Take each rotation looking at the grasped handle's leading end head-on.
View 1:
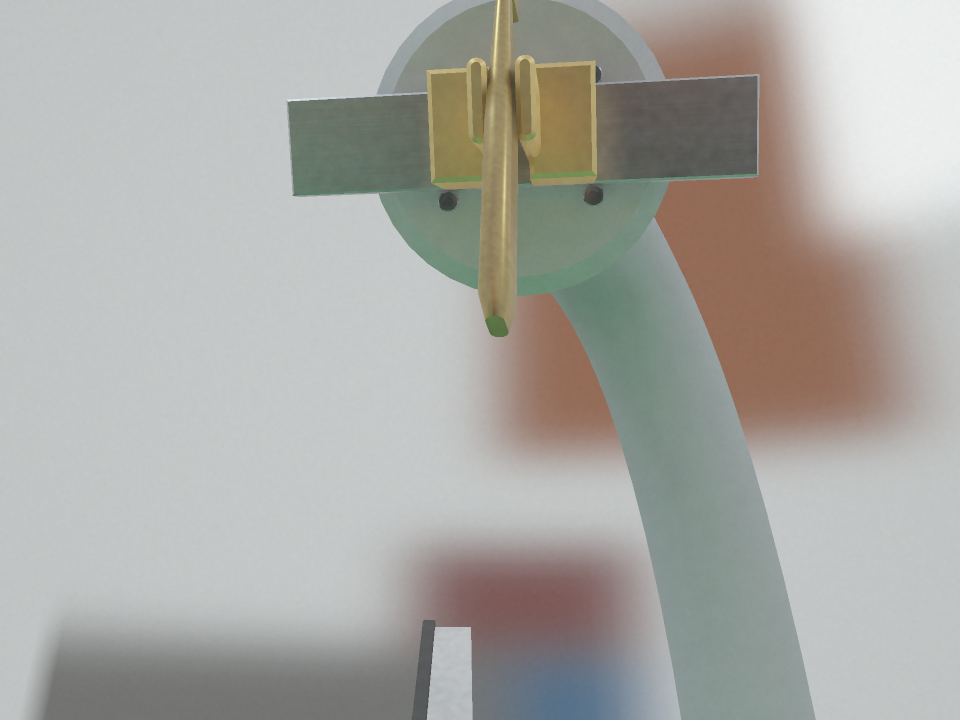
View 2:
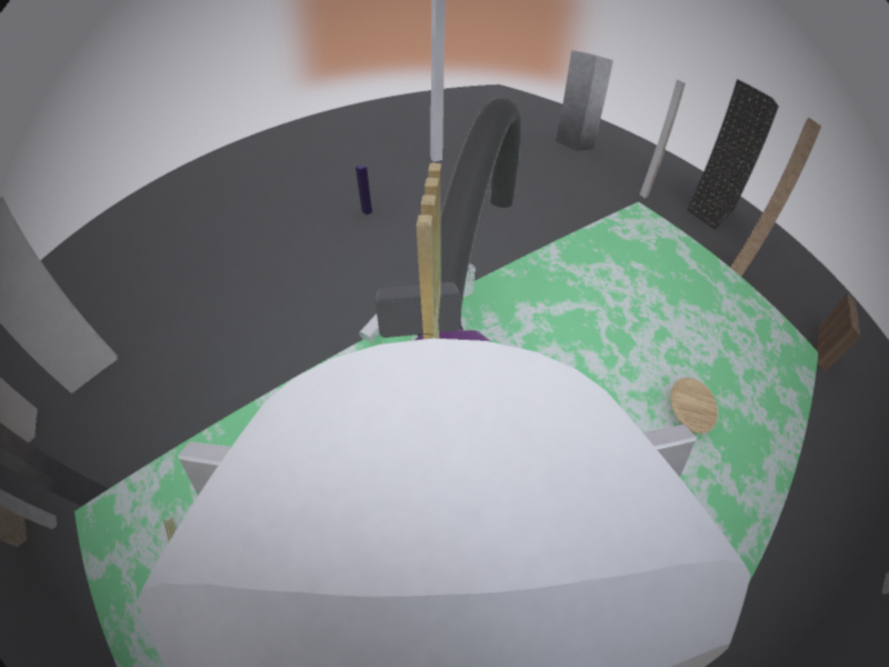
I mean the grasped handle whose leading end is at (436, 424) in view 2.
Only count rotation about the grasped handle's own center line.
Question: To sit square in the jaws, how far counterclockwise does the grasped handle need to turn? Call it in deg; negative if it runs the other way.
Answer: -6.5
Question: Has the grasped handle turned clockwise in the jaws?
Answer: No
